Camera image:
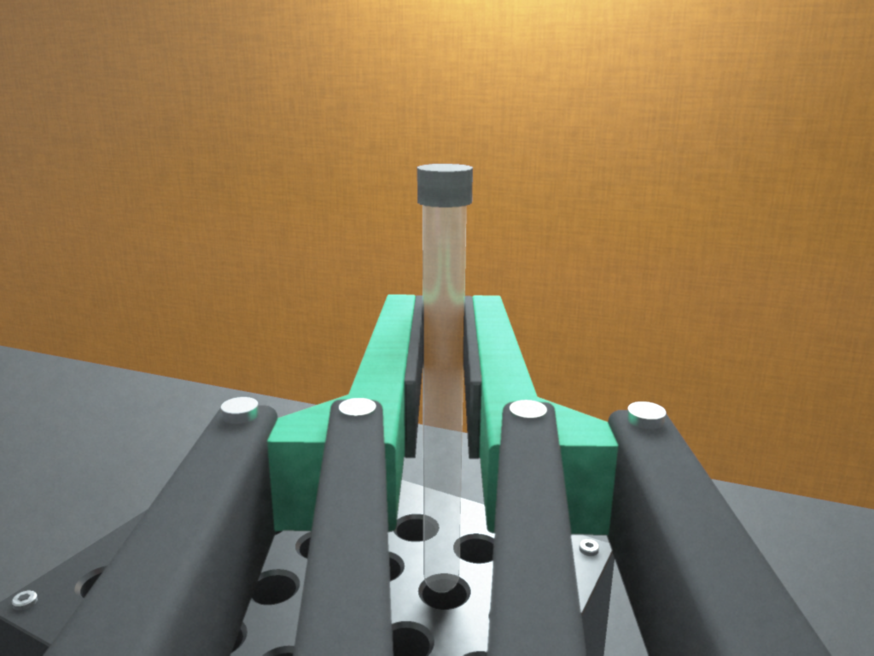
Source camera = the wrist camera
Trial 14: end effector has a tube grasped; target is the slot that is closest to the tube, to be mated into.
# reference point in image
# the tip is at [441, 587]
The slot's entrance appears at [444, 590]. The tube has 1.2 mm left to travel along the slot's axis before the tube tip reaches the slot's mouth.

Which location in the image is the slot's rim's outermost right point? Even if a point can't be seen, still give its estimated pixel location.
[466, 591]
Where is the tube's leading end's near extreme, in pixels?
[441, 593]
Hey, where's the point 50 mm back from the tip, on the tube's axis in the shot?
[443, 390]
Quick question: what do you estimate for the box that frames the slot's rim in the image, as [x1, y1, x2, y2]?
[422, 575, 466, 606]
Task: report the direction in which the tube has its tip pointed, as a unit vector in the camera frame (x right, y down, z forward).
[0.00, 0.94, 0.34]
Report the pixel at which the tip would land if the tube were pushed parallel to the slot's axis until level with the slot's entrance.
[441, 591]
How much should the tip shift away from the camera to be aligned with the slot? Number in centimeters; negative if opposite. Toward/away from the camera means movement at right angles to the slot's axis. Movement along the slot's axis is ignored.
0.0
